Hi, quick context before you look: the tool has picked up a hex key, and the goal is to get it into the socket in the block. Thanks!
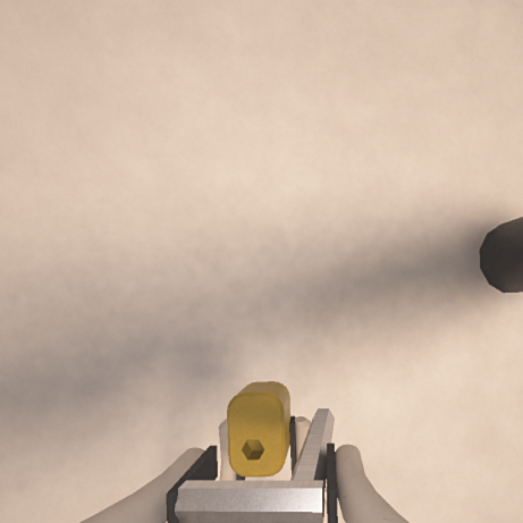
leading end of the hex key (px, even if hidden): (323, 417)
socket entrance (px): (253, 449)
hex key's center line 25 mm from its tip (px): (319, 437)
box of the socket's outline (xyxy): [242, 439, 264, 459]
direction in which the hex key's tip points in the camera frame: [0.07, -0.01, 1.00]
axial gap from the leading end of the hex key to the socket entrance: 0.5 mm
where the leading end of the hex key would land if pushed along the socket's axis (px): (323, 417)
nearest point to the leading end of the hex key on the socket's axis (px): (252, 450)

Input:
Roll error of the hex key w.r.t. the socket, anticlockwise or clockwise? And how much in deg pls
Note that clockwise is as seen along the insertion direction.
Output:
0°

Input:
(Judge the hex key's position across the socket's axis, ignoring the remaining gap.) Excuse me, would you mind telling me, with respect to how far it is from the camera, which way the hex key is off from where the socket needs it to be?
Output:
Too near the camera

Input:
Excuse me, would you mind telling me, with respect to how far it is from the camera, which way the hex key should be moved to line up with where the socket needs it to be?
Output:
Farther from the camera

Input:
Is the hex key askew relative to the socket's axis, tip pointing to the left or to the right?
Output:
right

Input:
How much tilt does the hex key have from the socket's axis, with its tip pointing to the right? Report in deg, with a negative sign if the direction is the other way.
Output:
3
